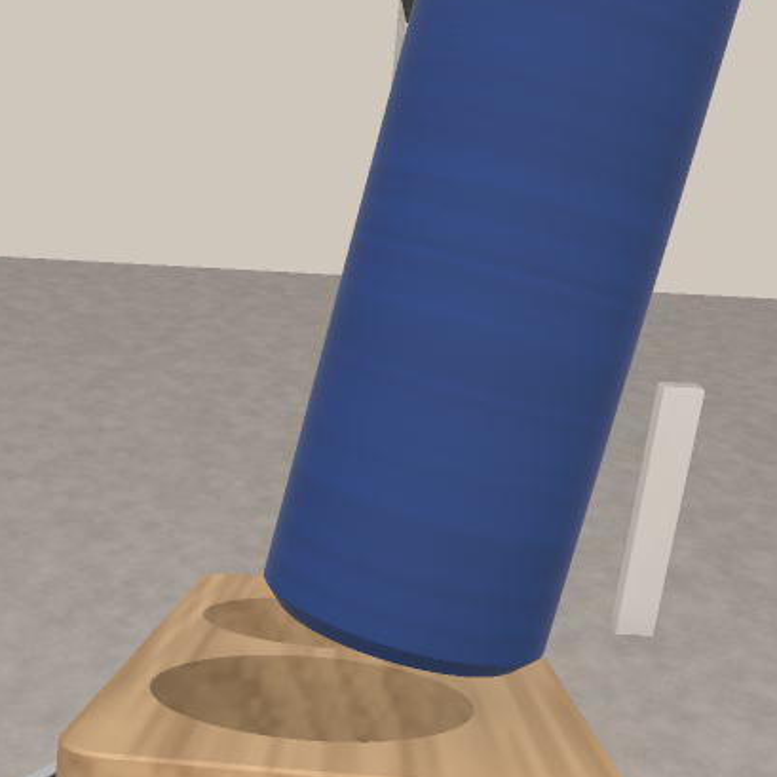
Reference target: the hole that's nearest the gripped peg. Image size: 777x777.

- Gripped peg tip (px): (398, 625)
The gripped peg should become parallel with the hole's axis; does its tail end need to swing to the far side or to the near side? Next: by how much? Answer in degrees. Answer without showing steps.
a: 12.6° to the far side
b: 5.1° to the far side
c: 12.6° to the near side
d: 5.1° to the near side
b
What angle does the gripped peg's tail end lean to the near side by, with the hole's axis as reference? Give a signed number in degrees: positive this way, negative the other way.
5.1
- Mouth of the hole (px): (312, 693)
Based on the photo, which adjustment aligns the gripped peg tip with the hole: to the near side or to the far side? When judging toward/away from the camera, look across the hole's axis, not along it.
Near side
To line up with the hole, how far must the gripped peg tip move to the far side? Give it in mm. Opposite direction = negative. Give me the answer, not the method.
-4.1
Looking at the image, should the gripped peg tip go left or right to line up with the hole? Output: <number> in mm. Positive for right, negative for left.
-8.2
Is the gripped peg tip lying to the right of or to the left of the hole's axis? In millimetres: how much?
8.2 mm right
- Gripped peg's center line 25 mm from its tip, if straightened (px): (418, 384)
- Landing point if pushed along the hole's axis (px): (393, 689)
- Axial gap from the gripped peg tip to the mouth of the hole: 6.7 mm
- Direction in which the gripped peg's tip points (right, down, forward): [-0.26, 0.96, 0.14]
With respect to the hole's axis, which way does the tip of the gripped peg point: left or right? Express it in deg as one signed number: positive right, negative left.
-10.6
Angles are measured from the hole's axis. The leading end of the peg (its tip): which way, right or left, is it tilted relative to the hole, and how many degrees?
Left, 10.6°
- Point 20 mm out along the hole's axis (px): (328, 495)
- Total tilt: 11.7°
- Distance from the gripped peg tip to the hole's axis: 9.2 mm
